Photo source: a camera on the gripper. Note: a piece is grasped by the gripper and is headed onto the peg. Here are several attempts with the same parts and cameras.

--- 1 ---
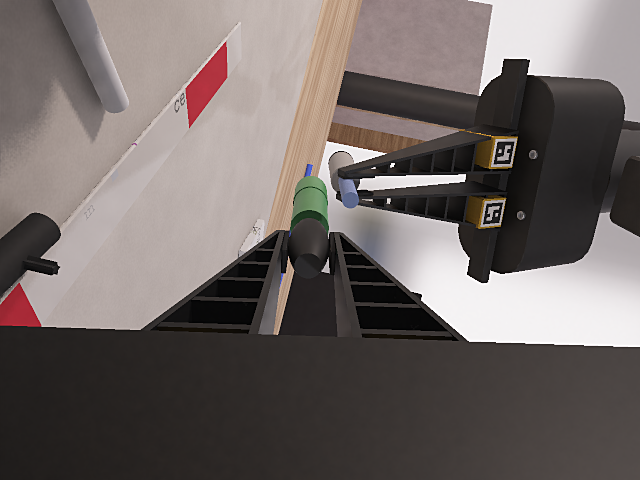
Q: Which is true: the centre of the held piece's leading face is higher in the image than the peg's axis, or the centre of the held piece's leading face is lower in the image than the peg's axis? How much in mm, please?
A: Higher, 4.3 mm
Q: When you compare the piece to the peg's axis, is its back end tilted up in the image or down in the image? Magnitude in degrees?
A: 0°
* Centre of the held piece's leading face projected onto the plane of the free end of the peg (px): (310, 190)
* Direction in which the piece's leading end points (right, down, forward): [-0.01, -0.34, 0.94]

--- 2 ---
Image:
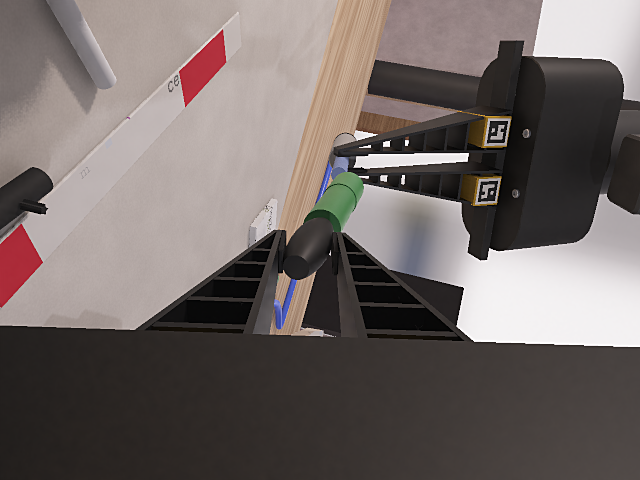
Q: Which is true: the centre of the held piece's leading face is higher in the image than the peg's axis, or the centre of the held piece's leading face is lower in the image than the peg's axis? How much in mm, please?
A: Lower, 0.1 mm
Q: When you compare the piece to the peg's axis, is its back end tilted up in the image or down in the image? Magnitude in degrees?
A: Down, 1°
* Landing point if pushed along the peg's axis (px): (349, 175)
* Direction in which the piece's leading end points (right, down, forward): [0.22, -0.36, 0.90]
